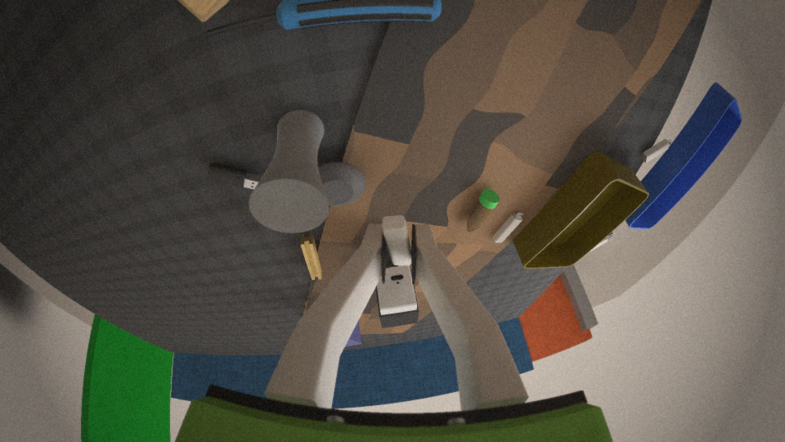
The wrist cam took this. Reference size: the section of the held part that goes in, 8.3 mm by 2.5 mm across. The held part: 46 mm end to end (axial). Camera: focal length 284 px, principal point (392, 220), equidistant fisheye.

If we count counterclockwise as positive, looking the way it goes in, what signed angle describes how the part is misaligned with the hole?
-10°

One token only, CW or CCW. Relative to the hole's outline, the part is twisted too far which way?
CW

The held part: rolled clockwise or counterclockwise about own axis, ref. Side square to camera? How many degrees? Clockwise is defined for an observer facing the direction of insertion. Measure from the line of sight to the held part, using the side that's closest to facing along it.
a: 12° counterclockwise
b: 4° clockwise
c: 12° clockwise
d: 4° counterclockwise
c

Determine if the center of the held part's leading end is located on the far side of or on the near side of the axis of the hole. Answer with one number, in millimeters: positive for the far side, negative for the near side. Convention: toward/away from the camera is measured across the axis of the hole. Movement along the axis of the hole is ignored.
-8.1

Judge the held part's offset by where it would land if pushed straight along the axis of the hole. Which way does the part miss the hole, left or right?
right

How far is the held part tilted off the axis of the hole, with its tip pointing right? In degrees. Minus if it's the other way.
6

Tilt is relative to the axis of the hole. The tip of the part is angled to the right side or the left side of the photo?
It is angled to the right side.

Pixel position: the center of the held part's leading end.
(403, 264)

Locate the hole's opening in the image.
(397, 277)

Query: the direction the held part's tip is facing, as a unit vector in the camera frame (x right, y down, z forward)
[0.15, 0.59, 0.79]

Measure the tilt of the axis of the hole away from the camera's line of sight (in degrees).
26°

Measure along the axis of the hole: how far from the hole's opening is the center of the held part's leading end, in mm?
35.3 mm

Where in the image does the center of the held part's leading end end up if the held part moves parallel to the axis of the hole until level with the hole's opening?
(404, 287)
